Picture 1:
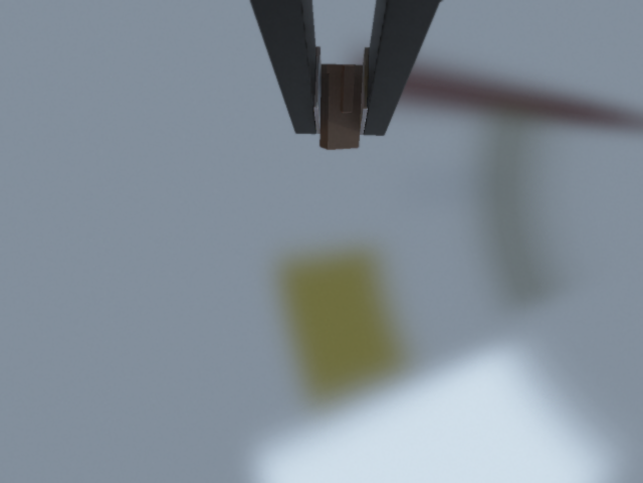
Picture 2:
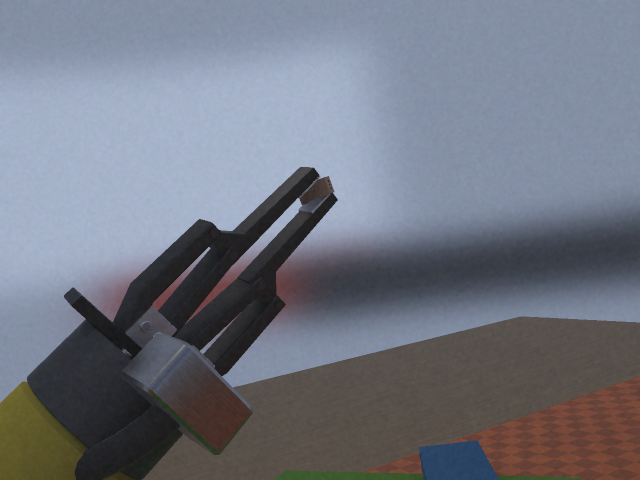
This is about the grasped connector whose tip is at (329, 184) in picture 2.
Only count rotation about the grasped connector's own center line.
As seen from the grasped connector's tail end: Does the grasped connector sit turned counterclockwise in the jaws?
yes
